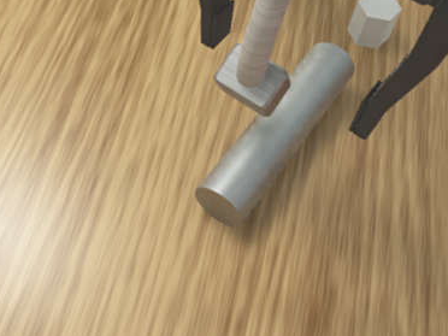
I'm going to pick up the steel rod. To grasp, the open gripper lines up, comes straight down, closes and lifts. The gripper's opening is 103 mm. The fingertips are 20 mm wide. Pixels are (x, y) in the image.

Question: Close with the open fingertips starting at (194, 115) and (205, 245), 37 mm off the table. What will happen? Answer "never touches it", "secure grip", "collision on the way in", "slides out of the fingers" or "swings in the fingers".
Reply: slides out of the fingers
